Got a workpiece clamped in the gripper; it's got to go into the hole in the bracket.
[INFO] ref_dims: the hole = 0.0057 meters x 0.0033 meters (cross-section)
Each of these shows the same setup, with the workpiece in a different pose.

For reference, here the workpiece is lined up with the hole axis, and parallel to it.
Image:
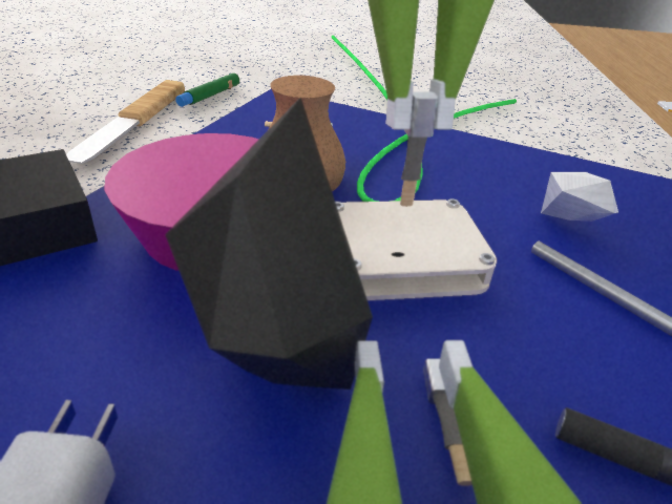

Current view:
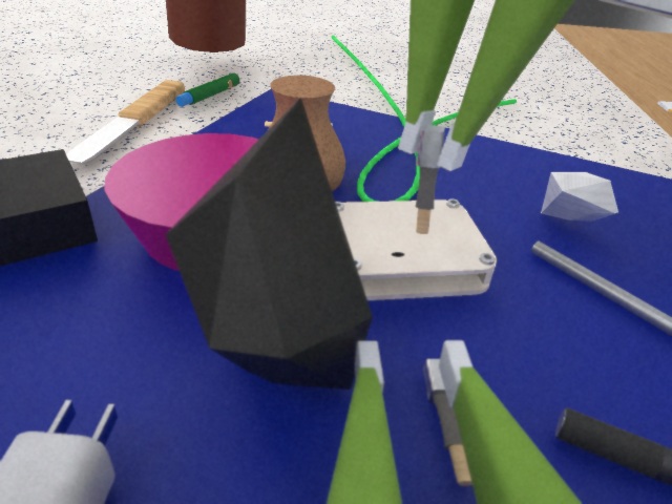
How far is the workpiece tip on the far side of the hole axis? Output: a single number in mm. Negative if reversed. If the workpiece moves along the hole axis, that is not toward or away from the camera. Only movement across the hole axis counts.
2

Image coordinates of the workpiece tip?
(422, 232)

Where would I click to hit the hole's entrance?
(398, 254)

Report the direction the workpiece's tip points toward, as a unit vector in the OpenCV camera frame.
[0.00, 0.84, 0.54]

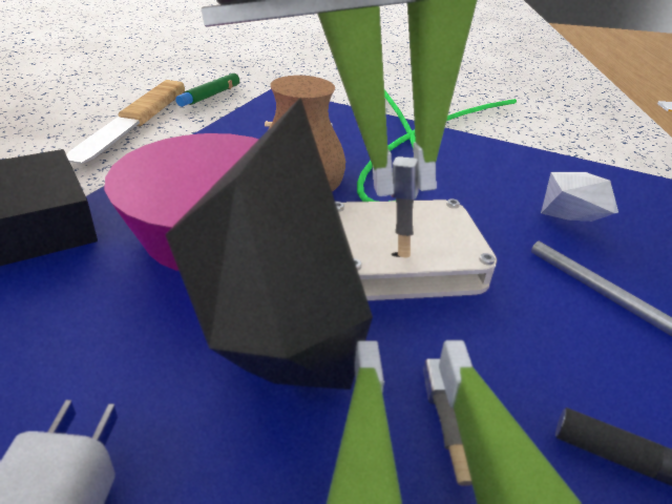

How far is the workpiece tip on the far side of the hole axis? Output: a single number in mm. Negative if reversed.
-1

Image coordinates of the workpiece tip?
(404, 255)

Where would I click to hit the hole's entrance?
(398, 254)

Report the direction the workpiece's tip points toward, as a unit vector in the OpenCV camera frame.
[0.07, 0.78, 0.62]

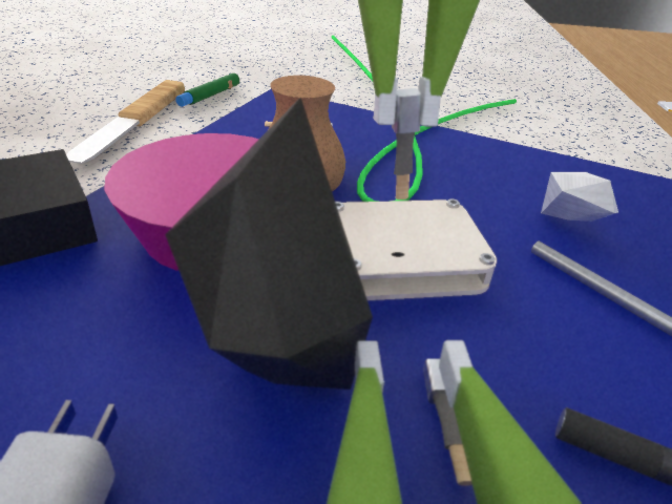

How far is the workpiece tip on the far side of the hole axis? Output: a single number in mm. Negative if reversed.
7

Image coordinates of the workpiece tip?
(401, 197)

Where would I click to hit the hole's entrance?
(398, 254)

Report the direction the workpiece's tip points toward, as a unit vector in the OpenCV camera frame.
[0.03, 0.78, 0.62]

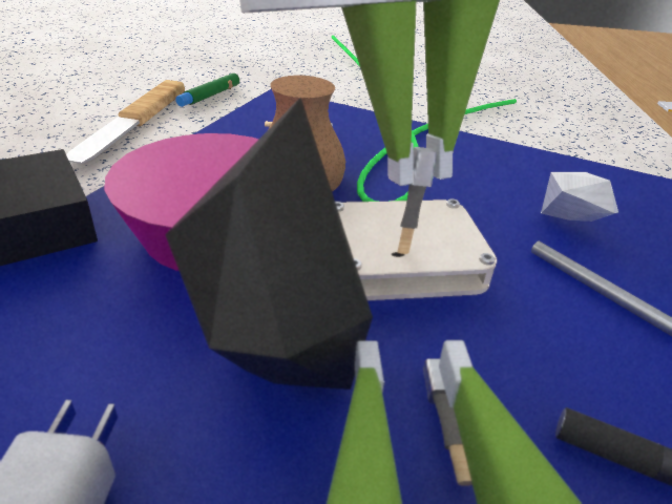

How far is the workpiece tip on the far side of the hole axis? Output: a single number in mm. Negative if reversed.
1

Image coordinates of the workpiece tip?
(403, 252)

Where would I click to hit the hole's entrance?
(398, 254)

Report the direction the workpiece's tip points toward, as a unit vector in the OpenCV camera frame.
[-0.15, 0.91, 0.38]

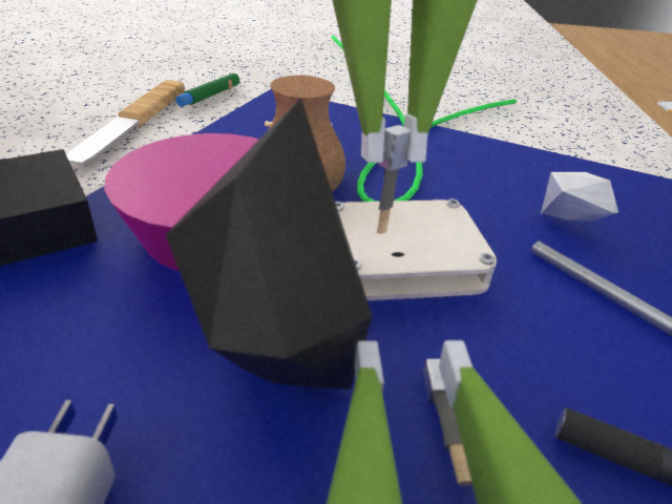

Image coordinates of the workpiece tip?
(382, 231)

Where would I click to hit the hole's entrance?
(398, 254)

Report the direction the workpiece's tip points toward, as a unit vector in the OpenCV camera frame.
[-0.08, 0.81, 0.58]
